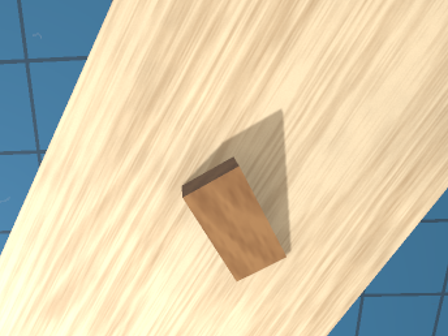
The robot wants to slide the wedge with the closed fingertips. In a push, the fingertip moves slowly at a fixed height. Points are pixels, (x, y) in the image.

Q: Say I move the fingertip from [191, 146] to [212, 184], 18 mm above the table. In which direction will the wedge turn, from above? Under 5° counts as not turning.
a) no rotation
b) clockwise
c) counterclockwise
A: a
